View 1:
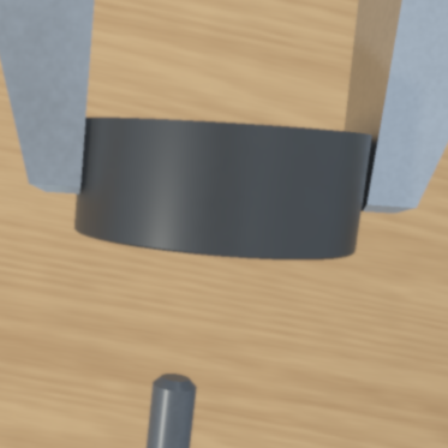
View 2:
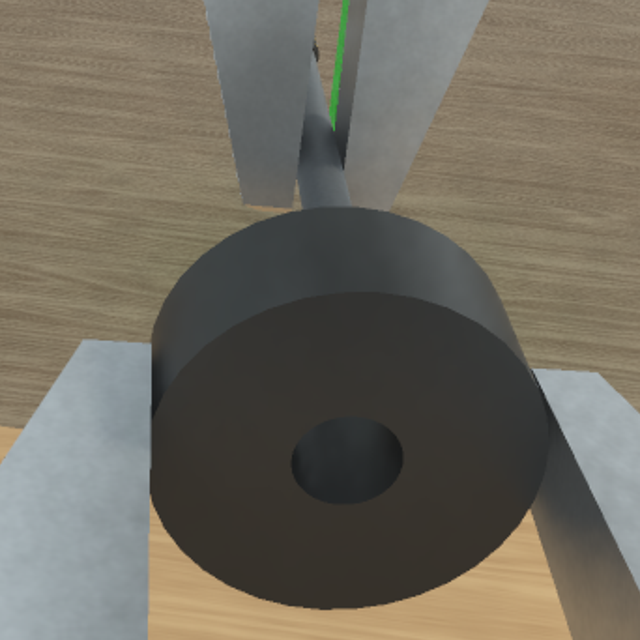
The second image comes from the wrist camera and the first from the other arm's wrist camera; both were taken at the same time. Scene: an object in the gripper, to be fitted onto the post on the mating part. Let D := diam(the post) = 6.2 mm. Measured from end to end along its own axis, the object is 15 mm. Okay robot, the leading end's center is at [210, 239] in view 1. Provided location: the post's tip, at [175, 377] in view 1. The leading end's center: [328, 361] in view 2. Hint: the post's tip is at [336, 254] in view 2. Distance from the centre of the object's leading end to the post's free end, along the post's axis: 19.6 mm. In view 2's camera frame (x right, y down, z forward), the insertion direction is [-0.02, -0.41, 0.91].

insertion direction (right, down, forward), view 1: [-0.07, 0.98, 0.20]
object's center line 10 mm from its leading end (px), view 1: [218, 164]
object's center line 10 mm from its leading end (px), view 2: [340, 426]
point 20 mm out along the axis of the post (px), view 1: [190, 235]
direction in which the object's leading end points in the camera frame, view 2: [-0.02, -0.41, 0.91]
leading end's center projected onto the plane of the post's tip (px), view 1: [194, 376]
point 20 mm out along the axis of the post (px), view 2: [358, 359]
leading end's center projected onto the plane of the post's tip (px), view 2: [310, 258]

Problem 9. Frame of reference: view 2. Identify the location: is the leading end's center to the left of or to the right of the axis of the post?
left

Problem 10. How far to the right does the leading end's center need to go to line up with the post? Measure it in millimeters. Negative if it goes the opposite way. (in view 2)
3.1
